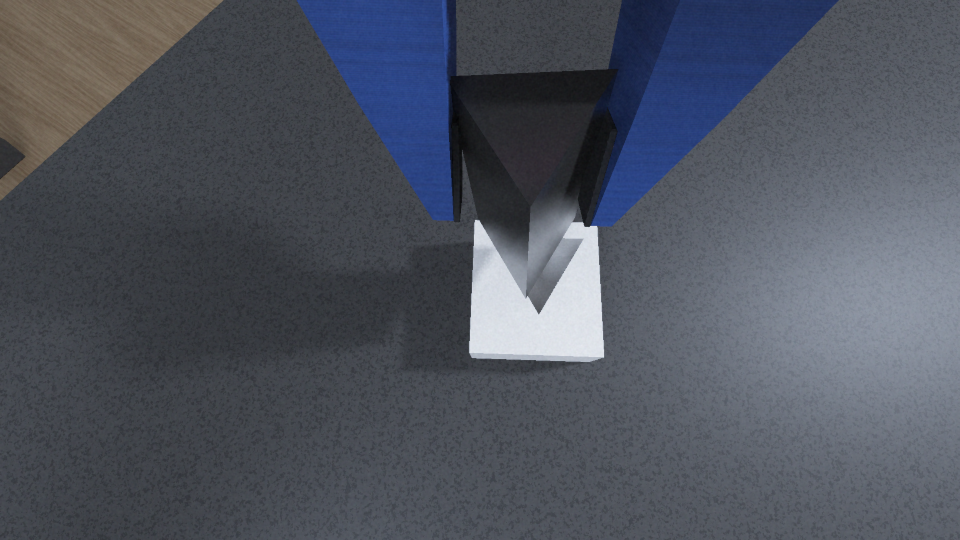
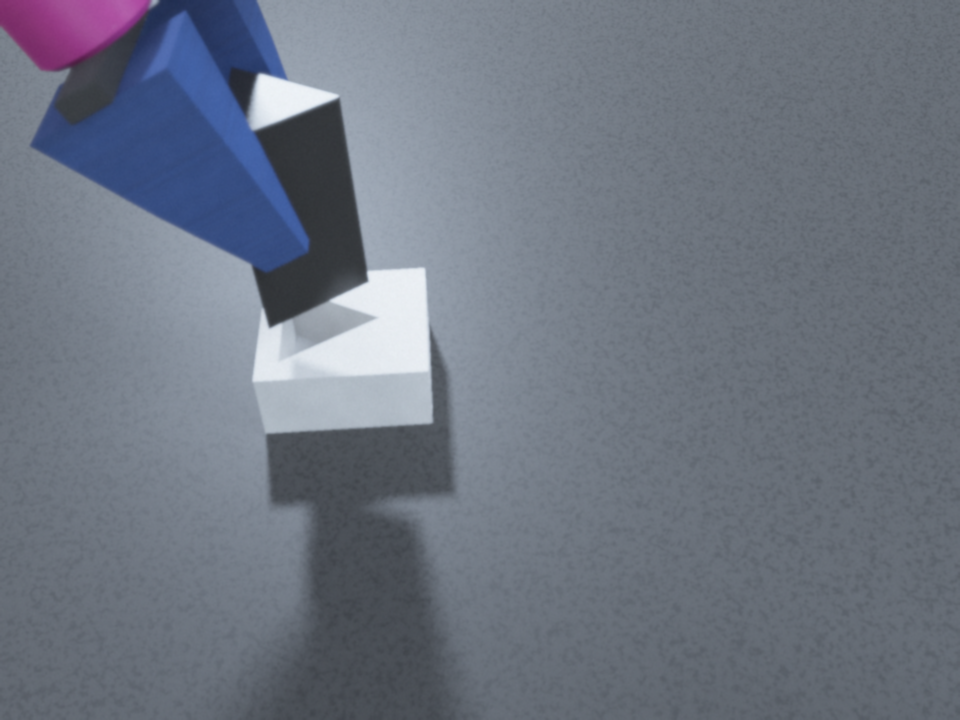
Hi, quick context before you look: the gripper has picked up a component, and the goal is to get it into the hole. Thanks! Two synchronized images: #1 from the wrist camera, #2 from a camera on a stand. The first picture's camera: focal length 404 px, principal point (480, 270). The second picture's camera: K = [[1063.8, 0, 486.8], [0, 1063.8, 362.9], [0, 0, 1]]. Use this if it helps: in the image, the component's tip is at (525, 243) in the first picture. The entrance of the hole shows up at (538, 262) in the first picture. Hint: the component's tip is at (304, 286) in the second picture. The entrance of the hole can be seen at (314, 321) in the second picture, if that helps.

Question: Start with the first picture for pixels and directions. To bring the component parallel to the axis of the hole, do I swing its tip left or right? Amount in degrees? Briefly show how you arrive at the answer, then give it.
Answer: Tip at (525, 243)
50 mm back along its center line: (528, 162)
If it were straight, that would be at (544, 166)
The difference has a component of 15.9 px left
At about 4.37 px/mm, that's 15.9 / 4.37 = 3.6 mm
Its upper end leans asin(3.6 / 50) = 4° that way, so its tip points right
So: 4° left
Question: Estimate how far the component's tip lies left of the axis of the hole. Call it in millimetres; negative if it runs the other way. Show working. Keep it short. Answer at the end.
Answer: Tip at (525, 243), hole at (538, 262)
Gap along the axis ≈ 20.2 mm
Pushed straight in, it lands at (521, 262)
Its miss has a component of 16.3 px left
Scale that way ≈ 2.56 px/mm
Offset = 16.3 / 2.56 = 6.4 mm
So: 6.4
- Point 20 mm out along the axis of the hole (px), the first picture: (545, 244)
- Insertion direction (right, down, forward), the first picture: [0.02, 0.29, 0.96]
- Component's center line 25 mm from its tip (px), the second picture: (290, 224)
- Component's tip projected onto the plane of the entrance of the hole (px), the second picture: (313, 335)
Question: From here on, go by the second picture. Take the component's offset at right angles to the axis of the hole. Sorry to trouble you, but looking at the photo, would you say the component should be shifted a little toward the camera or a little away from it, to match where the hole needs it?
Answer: away
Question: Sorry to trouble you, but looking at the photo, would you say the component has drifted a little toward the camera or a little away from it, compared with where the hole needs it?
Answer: toward
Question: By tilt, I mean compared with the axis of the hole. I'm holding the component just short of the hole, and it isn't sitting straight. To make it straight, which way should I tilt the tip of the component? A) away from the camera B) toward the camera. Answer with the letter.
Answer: B
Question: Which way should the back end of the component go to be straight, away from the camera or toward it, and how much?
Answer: Away from the camera, 4 degrees.
